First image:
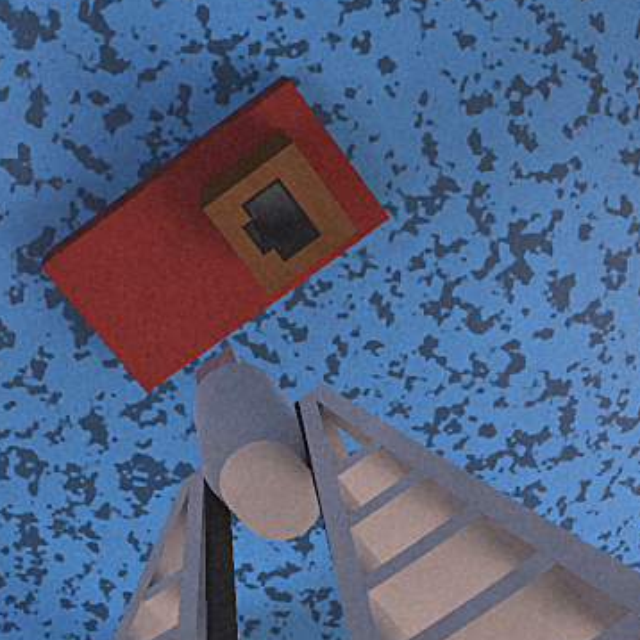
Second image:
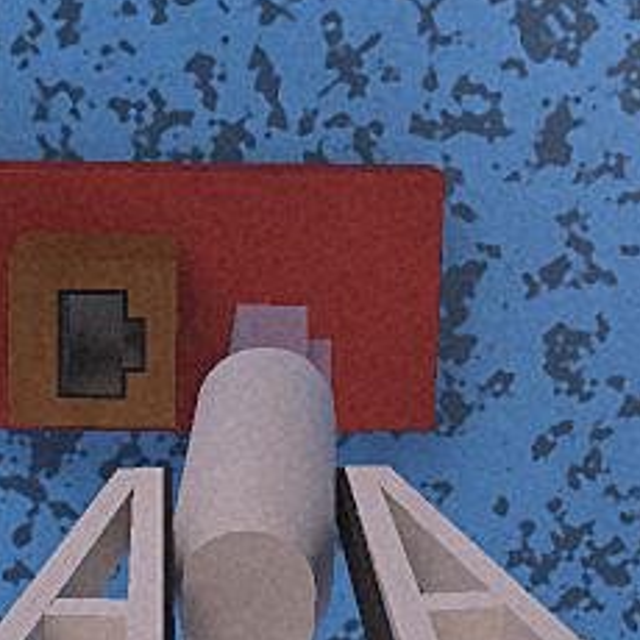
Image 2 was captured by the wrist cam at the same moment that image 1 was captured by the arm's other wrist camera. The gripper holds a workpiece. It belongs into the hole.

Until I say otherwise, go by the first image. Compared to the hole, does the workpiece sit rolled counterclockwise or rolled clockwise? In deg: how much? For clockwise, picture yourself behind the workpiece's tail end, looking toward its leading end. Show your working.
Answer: Across its leading end, its midline runs from (213, 404) to (259, 368)
Matched to the hole, that would run from (212, 403) to (260, 368)
So it's rolled about 1° counterclockwise
Answer: Counterclockwise, 1°

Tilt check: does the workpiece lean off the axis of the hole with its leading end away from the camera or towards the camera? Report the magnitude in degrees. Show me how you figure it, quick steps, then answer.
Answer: If it were straight, the workpiece would be seen about 25° from end-on
It's seen about 16° from end-on
Its tail end leans 25 - 16 = 9° towards the camera, so its leading end points away from the camera
Answer: Away, 9°

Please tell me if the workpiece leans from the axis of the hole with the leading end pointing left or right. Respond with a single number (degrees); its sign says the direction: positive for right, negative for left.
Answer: -3

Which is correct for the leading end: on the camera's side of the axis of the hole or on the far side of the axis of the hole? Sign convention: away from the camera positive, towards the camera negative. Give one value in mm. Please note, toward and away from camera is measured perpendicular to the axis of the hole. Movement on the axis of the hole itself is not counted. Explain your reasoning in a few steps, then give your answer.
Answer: The first image: leading end at (236, 386), hole at (281, 220)
The second image: leading end at (271, 361), hole at (91, 344)
Let g be the gap along the axis, d the offset away from the first image's camera, and s the offset to the right in the first image
s ≈ -15.0 mm
In the first image it looks 19.2 mm out along the axis: 0.27 g + 0.95 d + 0.16 s = 19.2
In the second image it looks -1.3 mm out along the axis: 0.26 g - 0.95 d - 0.16 s = -1.3
Solving: g = 33.8 mm, d = 13.1 mm
Answer: +13.1
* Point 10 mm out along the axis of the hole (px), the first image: (288, 234)
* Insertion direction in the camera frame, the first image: [-0.04, -0.21, 0.98]
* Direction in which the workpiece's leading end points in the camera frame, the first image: [-0.05, -0.04, 1.00]
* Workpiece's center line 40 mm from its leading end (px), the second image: (250, 578)
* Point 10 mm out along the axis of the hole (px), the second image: (87, 367)
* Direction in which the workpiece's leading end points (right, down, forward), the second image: [0.10, -0.20, 0.97]
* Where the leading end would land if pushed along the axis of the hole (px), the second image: (250, 285)
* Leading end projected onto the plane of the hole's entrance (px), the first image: (222, 311)

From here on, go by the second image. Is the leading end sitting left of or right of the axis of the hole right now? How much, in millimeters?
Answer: Right, 18.6 mm

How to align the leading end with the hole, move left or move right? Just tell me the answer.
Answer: Left

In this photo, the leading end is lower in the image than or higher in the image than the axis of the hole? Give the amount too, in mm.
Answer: Higher, 7.1 mm
